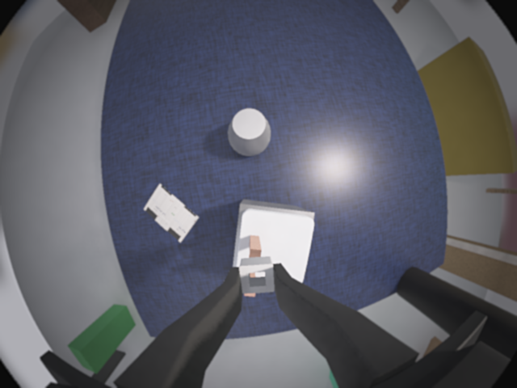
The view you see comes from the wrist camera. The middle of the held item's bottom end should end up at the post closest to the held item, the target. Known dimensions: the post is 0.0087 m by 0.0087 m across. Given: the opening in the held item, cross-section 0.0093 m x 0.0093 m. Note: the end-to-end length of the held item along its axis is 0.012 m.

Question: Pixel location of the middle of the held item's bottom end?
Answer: (257, 270)

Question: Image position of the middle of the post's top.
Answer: (255, 254)

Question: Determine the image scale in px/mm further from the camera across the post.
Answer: 1.2

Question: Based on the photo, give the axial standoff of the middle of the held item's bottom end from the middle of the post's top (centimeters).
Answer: 2.65 cm

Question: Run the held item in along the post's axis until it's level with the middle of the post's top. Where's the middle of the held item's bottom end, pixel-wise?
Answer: (255, 256)

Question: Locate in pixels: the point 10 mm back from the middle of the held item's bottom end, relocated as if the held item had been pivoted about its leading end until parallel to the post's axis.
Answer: (257, 277)

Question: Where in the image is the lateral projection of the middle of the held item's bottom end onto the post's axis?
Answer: (256, 269)

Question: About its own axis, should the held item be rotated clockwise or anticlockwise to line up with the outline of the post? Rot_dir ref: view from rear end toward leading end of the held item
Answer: clockwise
